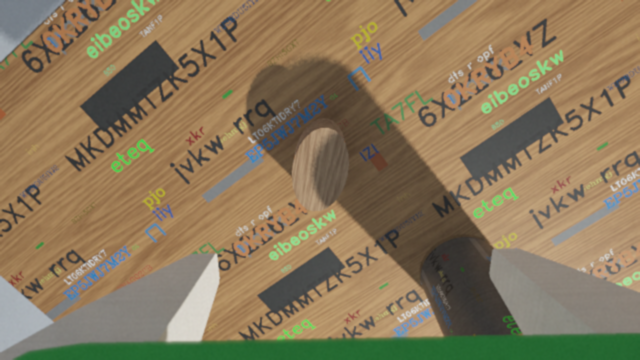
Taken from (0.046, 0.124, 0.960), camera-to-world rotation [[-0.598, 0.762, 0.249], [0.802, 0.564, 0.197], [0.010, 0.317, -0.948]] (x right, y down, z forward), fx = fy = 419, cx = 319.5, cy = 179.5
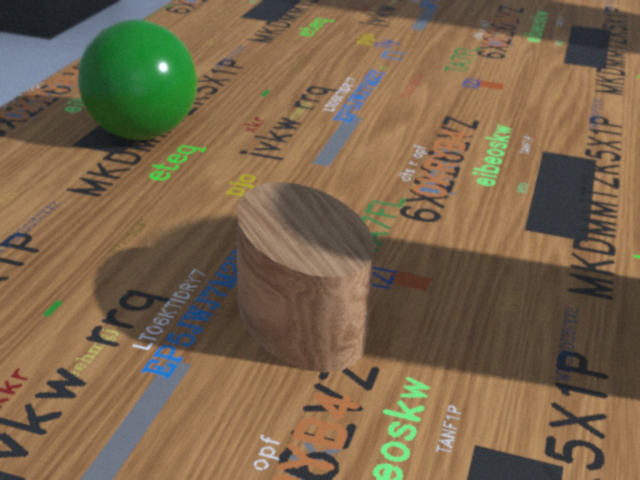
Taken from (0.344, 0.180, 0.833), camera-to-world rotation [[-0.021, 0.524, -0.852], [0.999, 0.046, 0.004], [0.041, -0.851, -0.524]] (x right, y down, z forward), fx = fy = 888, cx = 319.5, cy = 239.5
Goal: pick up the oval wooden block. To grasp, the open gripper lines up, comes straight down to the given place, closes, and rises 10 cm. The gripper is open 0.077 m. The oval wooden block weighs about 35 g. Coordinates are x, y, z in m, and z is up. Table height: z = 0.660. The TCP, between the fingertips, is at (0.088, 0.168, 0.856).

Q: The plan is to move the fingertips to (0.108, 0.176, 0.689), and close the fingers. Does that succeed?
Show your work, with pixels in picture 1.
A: Open fingertips: (266, 166) and (380, 164)
Their height above the table: 0.029 m
Way in: clear.
The fingers overlap it by 0.005 m from their tips.
Width at the pads: 0.037 m
Once gripped, the pads press on it head-on.
Weight: about 35 g
Center of mass: (319, 163), 0.003 m horizontally from the middle of where it's gripped
The pads can hold that.
Answer: Yes.
